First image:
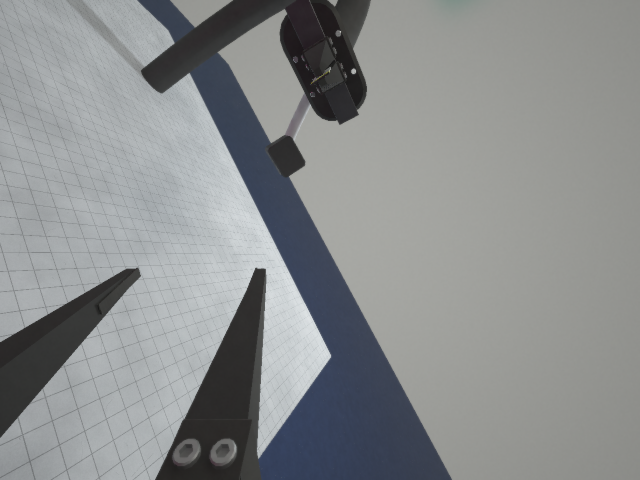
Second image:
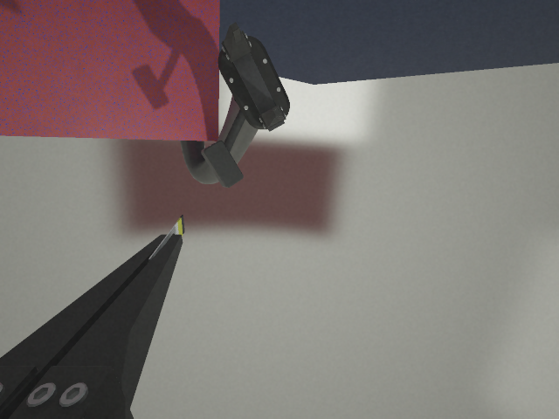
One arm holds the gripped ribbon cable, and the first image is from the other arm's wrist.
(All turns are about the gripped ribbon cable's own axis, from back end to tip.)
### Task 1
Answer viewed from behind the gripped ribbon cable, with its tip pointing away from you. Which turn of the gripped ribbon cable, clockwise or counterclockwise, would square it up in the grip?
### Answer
counterclockwise
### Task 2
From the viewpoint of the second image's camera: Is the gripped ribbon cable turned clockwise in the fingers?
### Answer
yes
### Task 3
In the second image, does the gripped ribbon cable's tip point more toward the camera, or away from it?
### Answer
away
